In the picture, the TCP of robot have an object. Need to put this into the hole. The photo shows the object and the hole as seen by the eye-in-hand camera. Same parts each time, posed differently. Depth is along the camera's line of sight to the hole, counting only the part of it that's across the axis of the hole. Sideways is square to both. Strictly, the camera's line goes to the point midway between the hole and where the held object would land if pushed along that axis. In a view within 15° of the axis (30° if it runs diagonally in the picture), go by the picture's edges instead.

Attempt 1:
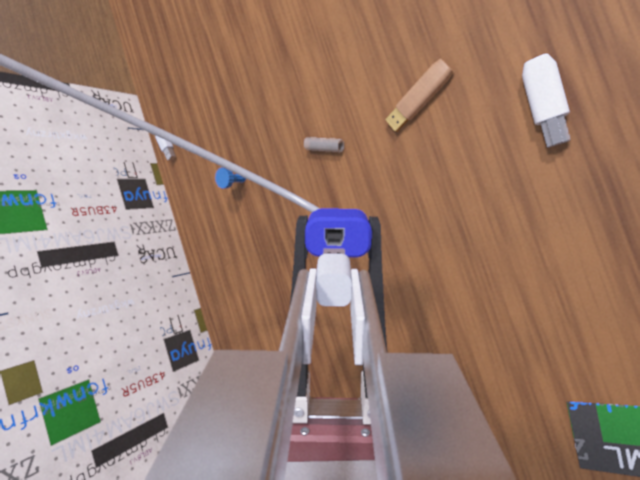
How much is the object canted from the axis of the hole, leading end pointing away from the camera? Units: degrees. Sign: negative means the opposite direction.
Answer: 0

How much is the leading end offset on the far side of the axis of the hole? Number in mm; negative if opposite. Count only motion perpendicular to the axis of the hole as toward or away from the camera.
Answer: 0.0

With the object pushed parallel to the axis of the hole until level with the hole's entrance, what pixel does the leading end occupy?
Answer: (334, 236)

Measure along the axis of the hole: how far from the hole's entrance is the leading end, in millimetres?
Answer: 29.6 mm

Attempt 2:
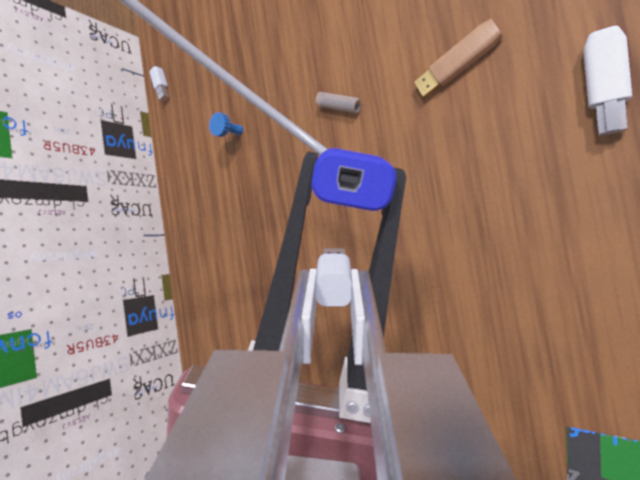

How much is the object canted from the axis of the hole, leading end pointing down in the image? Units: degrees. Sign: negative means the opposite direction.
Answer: 0

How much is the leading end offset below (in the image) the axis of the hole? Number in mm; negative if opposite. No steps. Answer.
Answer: 29.9

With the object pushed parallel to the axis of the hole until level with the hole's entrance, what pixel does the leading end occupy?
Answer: (334, 257)

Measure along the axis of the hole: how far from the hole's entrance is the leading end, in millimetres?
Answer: Can't tell exactly when looking along the axis: roughly 0 to 4 mm. A look from the side would help.

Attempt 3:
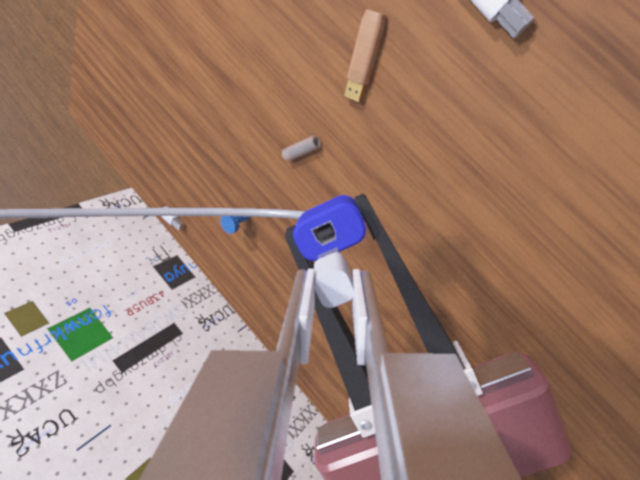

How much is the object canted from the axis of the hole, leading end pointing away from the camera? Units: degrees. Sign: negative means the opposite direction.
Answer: 2

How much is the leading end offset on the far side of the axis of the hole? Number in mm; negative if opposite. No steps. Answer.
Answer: 5.6

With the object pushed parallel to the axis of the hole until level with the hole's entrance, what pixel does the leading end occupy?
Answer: (331, 247)

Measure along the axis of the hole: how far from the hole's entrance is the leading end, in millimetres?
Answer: 16.5 mm

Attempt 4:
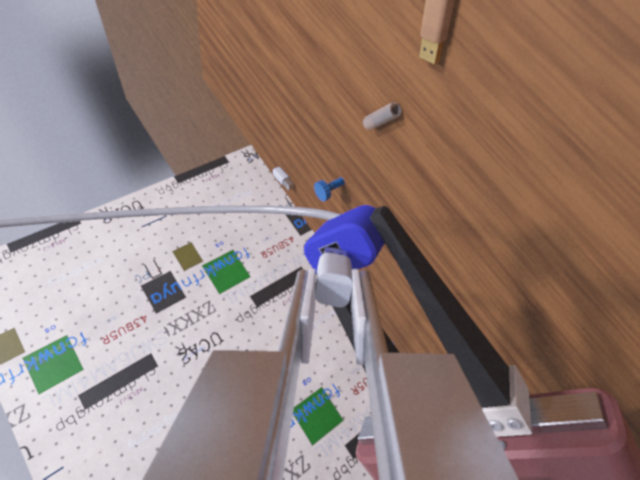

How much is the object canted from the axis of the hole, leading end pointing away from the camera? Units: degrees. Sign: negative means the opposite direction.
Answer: 21

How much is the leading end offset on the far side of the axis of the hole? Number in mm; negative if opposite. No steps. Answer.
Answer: -1.5

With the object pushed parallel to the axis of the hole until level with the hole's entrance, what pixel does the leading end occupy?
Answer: (337, 253)

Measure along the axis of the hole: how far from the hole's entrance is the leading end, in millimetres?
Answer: 3.4 mm

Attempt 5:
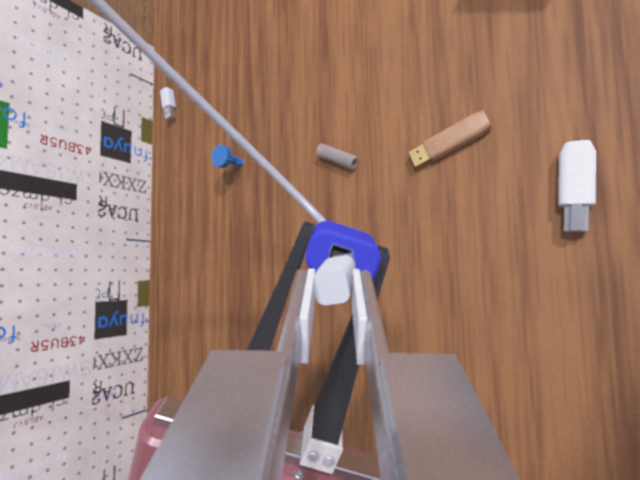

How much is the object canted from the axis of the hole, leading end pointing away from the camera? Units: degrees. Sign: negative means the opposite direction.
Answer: 4

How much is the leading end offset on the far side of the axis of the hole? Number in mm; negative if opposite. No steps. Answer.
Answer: 0.8

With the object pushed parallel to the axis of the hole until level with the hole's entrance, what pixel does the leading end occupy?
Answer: (344, 257)

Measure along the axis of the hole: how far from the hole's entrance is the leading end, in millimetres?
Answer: 8.5 mm

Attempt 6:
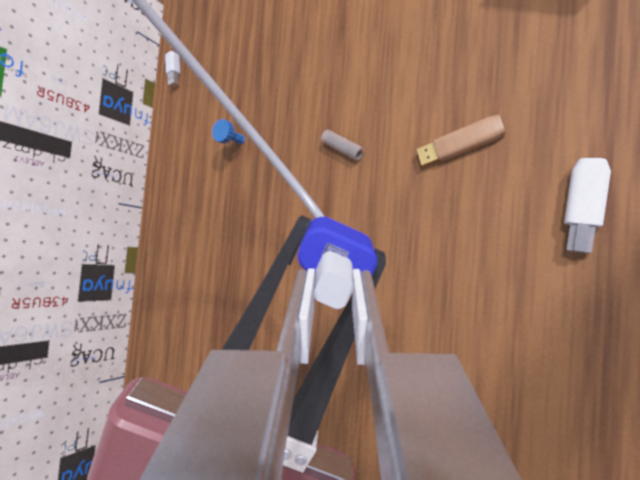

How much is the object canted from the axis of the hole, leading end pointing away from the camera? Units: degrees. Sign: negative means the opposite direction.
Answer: 0

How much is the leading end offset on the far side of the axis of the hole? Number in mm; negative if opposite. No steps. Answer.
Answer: 0.1

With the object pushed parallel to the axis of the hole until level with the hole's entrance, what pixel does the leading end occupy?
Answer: (333, 257)

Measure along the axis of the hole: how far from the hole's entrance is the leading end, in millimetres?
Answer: 0.2 mm
